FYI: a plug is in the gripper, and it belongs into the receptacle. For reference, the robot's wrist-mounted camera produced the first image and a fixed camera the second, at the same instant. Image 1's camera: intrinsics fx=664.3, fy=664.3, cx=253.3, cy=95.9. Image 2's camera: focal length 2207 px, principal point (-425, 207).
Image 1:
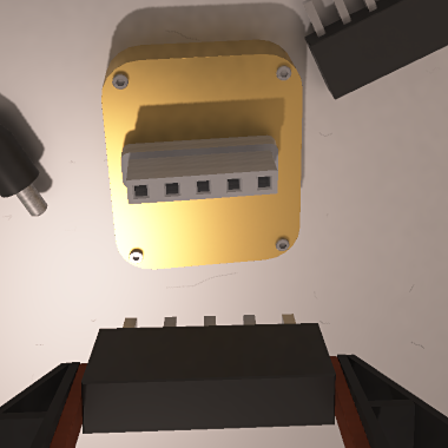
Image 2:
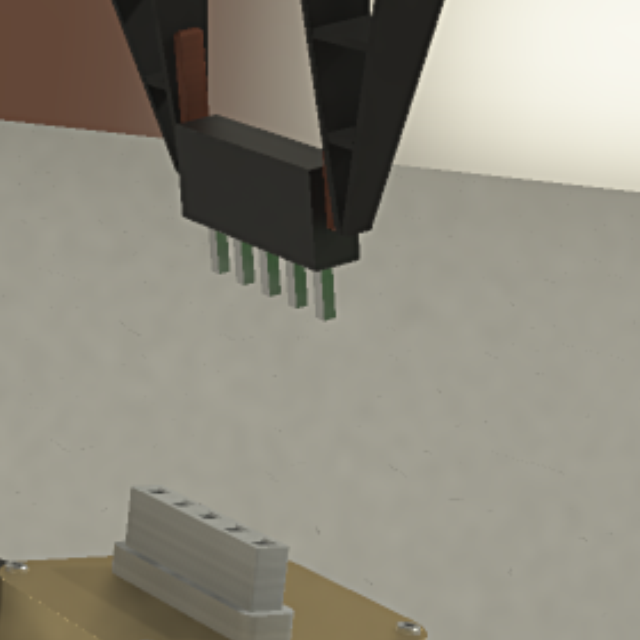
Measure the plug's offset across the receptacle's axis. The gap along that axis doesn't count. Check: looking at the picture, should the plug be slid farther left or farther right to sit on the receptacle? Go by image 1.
Farther right

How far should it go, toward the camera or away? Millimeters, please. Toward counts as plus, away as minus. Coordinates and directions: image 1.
+7.8 mm

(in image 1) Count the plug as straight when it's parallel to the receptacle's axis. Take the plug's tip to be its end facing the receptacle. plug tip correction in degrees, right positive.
-2.3

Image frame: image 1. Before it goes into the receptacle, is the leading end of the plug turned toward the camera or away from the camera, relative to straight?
away

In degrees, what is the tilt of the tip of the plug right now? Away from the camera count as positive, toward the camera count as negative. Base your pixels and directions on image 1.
+14.6°

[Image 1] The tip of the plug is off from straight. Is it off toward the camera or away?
away

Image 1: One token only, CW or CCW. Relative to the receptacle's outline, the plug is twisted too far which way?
CW

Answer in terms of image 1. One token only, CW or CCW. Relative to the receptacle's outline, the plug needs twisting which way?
CCW

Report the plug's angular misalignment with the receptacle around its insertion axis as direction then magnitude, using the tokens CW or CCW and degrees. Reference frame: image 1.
CW 2.3
